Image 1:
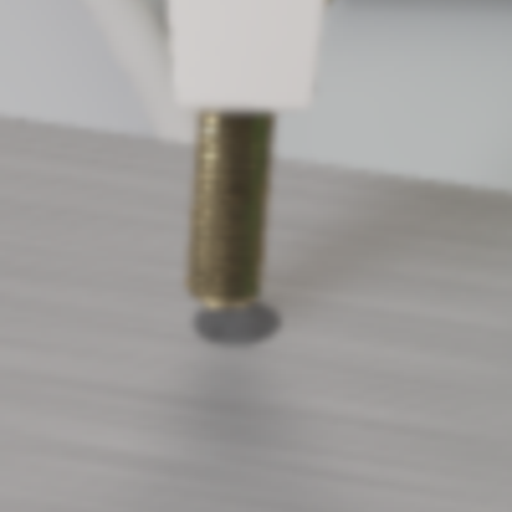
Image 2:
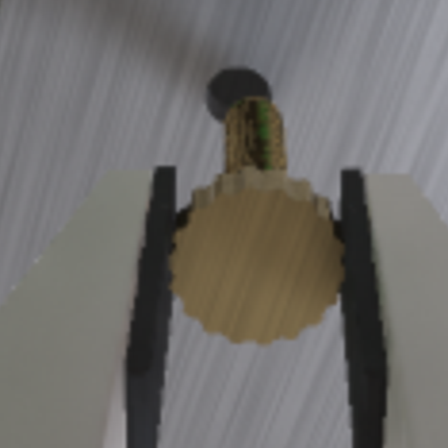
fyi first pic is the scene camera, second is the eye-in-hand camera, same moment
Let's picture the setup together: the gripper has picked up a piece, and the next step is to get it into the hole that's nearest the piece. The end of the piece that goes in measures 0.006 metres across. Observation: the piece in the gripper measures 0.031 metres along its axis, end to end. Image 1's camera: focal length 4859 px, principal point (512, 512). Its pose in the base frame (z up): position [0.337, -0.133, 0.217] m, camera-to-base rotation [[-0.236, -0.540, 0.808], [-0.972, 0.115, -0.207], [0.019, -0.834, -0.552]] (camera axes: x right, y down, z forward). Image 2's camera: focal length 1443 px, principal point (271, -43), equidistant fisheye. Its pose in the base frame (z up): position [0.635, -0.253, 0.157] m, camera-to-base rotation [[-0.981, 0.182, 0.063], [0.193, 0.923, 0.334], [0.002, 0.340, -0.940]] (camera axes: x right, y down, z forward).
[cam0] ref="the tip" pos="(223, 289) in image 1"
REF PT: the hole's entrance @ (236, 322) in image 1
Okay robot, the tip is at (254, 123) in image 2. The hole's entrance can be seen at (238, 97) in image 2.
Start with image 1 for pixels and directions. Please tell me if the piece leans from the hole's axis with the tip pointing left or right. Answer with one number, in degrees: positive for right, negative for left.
-5
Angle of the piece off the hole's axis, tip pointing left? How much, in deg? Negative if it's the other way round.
5
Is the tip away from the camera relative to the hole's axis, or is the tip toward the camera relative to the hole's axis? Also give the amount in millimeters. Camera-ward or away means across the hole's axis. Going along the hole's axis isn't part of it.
toward, 1.7 mm
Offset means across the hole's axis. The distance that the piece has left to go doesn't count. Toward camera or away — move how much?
1.7 mm away from the camera.
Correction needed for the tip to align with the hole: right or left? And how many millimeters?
right, 1.0 mm
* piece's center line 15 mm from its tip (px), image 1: (237, 117)
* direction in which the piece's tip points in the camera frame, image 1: [-0.10, 0.82, 0.56]
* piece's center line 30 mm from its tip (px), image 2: (257, 261)
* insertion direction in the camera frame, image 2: [0.00, -0.34, 0.94]
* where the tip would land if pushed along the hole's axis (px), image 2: (254, 106)
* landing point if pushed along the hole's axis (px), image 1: (224, 333)
